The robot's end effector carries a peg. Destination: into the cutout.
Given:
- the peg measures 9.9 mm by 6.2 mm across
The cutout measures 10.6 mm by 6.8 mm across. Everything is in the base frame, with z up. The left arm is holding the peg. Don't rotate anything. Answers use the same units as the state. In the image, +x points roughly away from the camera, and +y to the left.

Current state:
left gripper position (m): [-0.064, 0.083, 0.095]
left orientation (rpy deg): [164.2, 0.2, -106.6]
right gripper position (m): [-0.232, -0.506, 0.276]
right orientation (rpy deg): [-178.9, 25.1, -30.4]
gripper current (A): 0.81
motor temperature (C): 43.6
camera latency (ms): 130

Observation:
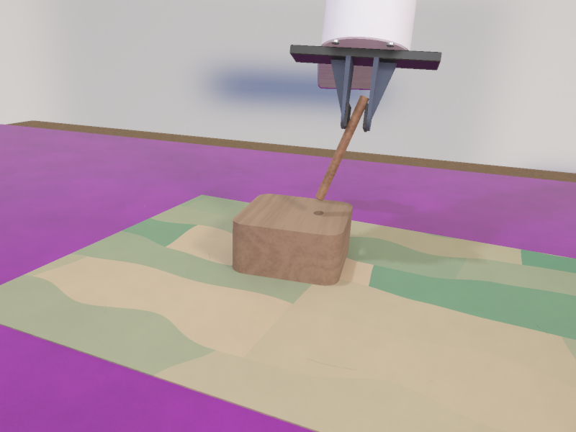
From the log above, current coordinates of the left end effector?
[-0.064, 0.083, 0.095]
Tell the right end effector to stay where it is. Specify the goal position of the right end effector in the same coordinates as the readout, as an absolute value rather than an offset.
[-0.232, -0.506, 0.276]
